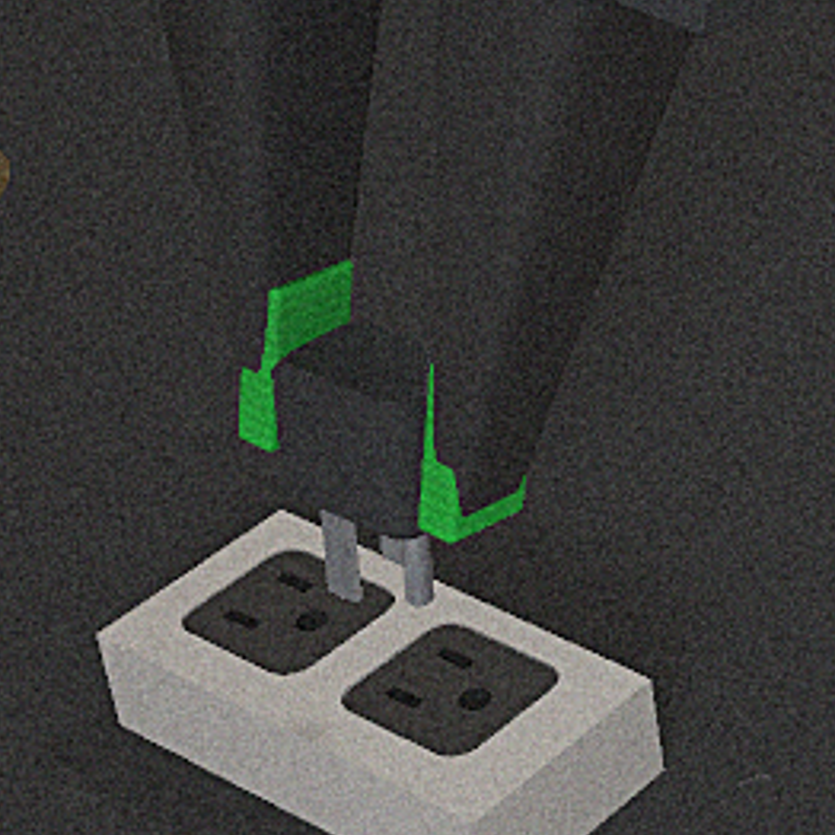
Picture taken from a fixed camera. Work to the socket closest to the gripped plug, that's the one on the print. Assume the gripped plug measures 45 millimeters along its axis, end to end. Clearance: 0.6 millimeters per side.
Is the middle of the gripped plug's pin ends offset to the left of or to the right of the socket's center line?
Left
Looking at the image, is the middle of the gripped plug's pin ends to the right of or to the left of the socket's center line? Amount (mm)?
Left, 6.1 mm
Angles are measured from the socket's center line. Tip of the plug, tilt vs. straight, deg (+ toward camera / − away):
4°
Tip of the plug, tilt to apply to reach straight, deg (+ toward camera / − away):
-4°
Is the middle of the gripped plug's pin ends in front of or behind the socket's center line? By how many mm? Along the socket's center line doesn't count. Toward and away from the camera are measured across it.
In front, 4.9 mm
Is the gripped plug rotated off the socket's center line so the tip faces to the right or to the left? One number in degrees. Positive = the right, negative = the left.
-5
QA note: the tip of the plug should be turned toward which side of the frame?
Right
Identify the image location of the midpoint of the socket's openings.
[450, 687]
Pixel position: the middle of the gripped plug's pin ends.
[394, 589]
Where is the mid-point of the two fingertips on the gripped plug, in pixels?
[379, 473]
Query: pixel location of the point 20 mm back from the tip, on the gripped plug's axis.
[385, 489]
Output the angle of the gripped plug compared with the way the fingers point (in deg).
7°
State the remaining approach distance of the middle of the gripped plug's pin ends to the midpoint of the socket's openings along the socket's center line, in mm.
27.5 mm
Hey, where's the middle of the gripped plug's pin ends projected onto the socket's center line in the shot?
[427, 565]
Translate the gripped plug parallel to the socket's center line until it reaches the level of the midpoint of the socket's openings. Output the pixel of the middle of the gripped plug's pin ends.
[418, 712]
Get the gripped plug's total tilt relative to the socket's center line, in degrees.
6°
